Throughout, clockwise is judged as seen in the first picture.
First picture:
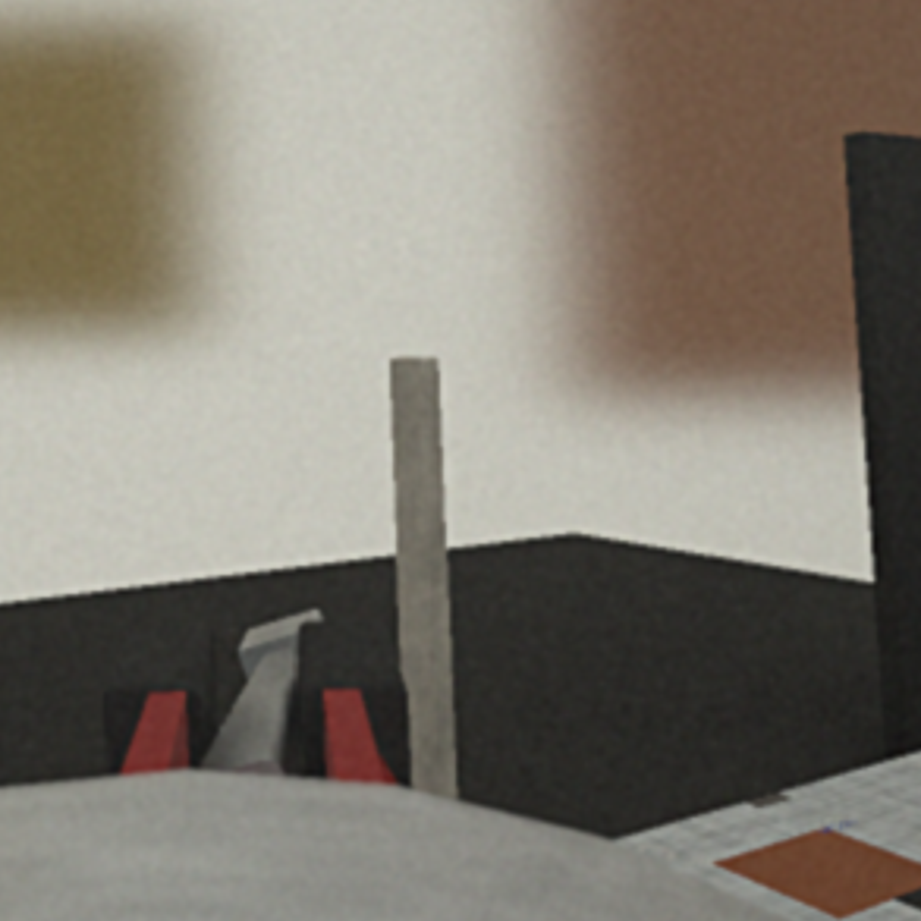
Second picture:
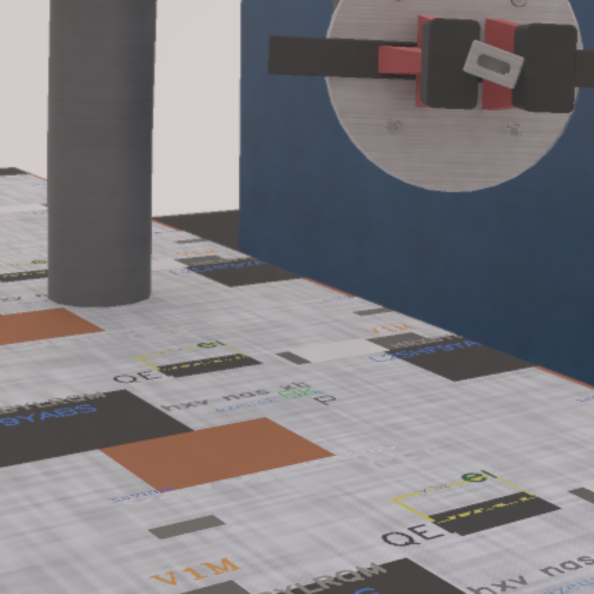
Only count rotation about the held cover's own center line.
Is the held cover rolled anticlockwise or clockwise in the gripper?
anticlockwise

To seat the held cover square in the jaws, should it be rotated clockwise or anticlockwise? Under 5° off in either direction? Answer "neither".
clockwise
